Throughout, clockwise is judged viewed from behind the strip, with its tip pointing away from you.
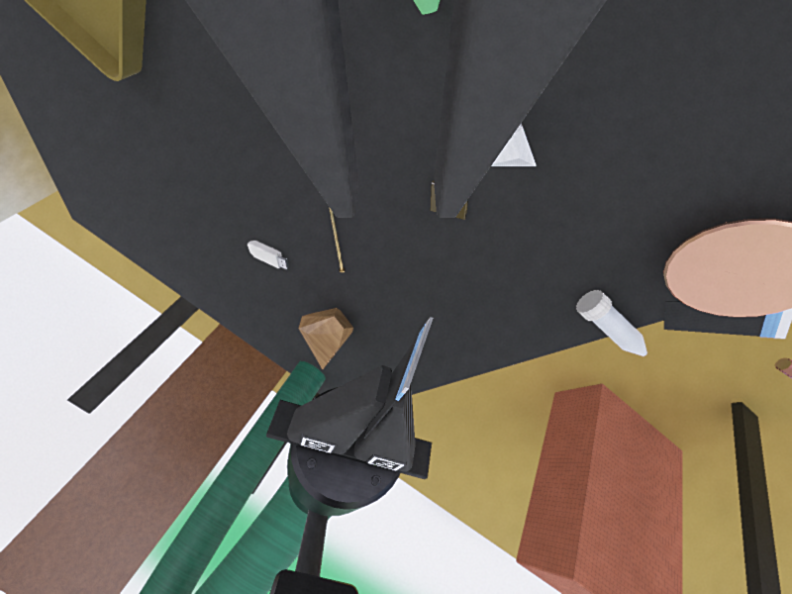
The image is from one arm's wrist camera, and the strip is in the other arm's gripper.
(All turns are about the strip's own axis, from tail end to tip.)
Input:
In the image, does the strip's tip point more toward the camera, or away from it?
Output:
Toward
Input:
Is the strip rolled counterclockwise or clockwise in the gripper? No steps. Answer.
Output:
Counterclockwise
